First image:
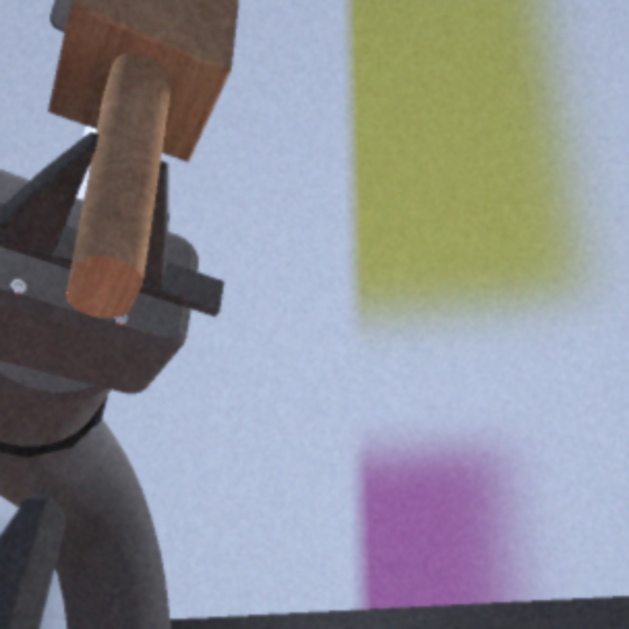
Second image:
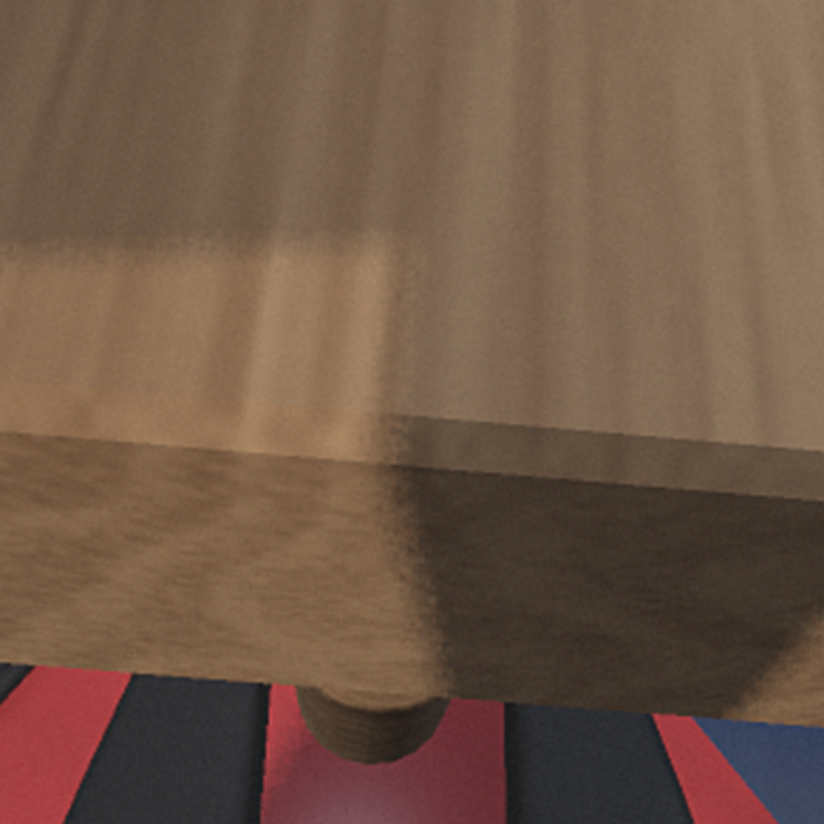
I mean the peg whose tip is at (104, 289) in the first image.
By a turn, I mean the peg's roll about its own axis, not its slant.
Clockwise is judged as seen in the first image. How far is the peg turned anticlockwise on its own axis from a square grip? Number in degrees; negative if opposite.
3

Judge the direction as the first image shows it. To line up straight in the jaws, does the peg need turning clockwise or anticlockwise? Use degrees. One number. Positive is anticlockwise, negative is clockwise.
-3
